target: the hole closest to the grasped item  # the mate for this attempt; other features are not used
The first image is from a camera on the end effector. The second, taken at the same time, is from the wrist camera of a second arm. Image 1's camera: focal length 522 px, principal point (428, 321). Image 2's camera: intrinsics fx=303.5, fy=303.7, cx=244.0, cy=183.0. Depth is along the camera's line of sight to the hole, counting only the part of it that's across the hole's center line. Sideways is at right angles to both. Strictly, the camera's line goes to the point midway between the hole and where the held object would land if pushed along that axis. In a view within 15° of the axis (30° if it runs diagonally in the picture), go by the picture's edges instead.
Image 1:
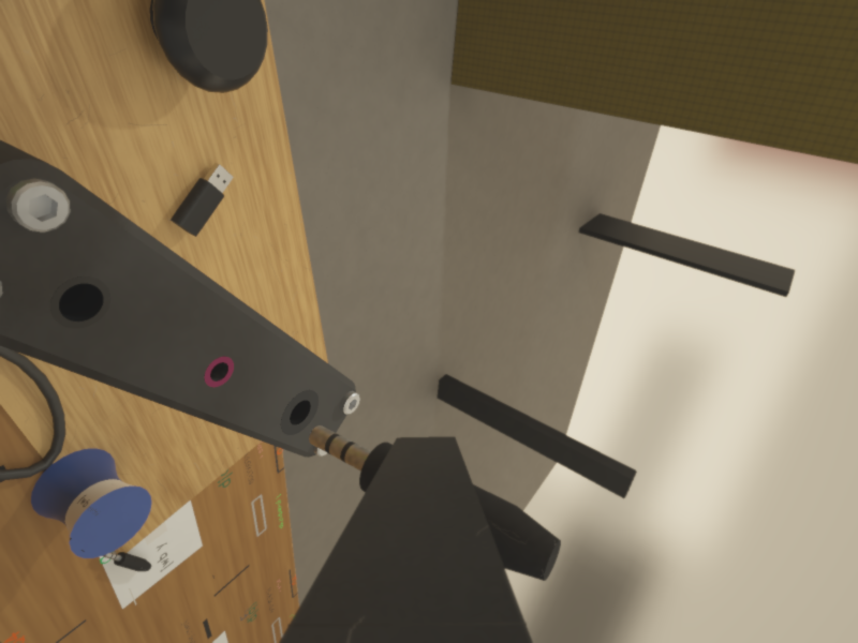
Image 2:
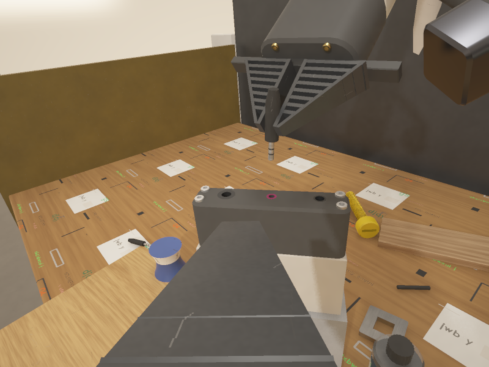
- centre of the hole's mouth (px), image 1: (219, 371)
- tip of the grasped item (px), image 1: (314, 433)
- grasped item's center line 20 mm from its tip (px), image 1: (406, 482)
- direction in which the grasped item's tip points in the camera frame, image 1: [-0.82, -0.27, 0.50]
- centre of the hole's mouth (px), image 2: (271, 196)
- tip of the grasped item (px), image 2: (270, 160)
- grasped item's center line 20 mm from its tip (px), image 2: (272, 130)
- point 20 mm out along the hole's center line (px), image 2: (270, 169)
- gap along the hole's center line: 27 mm
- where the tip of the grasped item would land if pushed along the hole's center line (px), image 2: (271, 196)
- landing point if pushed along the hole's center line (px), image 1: (219, 370)
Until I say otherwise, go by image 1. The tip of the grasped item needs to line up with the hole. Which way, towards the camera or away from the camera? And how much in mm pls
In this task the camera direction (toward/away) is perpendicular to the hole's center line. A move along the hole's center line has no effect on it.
0 mm
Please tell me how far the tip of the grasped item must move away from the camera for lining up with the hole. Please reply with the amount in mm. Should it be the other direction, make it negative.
0
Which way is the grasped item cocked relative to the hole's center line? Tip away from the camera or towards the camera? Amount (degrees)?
4° away
